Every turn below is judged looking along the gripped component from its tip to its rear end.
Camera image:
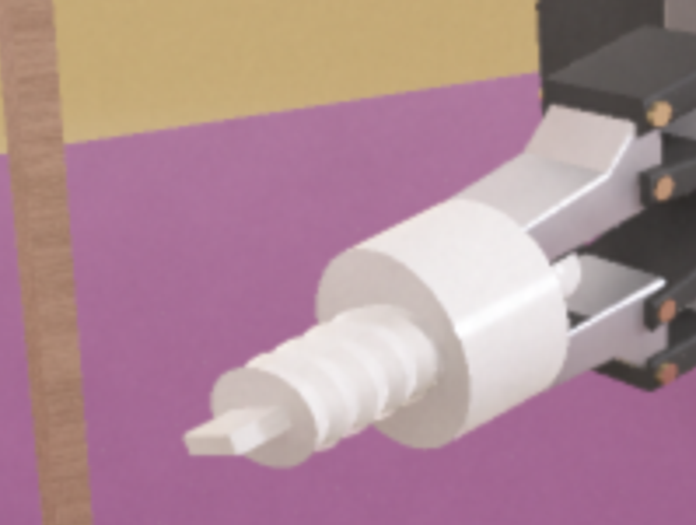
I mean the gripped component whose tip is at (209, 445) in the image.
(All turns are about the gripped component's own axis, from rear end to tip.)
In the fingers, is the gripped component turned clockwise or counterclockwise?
counterclockwise
